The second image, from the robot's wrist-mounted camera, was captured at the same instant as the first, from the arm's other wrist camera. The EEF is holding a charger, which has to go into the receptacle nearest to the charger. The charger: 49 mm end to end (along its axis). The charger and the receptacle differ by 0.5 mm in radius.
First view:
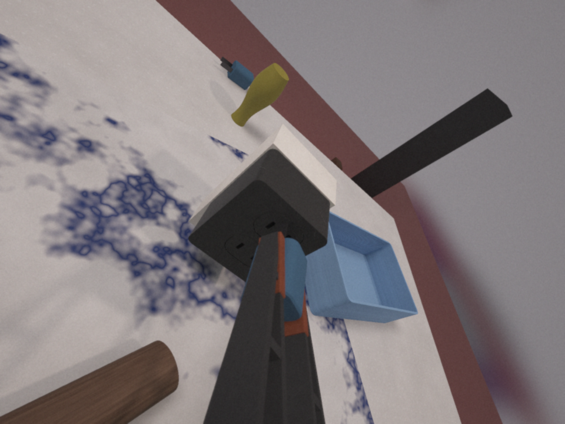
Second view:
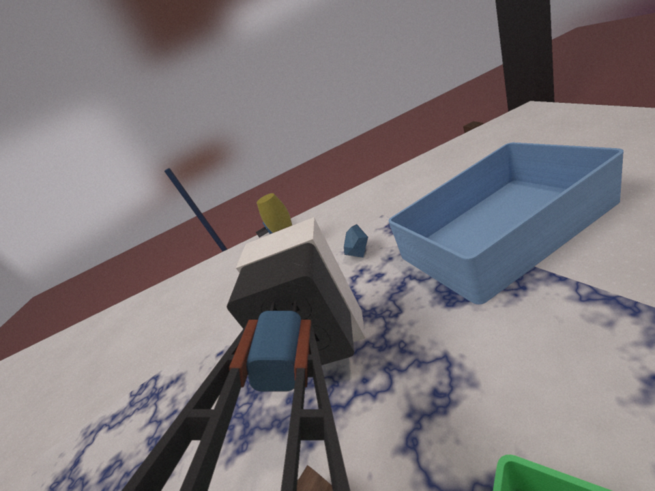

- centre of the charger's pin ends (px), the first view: (286, 231)
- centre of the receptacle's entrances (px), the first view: (278, 231)
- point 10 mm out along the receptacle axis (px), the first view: (274, 244)
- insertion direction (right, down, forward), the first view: [0.18, -0.62, 0.77]
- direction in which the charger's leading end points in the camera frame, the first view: [0.15, -0.61, 0.78]
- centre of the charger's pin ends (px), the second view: (284, 304)
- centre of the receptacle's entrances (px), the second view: (286, 310)
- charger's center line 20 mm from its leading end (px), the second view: (280, 329)
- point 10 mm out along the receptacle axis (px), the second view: (284, 322)
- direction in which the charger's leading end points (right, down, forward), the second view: [0.00, -0.49, 0.87]
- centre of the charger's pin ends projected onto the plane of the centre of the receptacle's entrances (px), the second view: (285, 302)
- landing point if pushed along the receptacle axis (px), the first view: (287, 229)

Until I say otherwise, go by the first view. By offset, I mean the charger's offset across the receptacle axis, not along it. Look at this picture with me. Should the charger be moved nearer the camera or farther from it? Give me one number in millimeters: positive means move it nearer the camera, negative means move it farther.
-3.5 mm

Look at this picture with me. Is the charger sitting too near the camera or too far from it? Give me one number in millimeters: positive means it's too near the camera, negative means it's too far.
+3.5 mm

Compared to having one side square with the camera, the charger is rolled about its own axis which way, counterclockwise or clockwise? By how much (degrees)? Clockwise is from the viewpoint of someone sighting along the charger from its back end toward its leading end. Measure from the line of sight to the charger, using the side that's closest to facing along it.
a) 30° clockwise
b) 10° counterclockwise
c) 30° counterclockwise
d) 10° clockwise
c

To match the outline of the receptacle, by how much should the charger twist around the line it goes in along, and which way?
Anticlockwise, 23°.

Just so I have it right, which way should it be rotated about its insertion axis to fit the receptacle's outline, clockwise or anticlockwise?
Anticlockwise
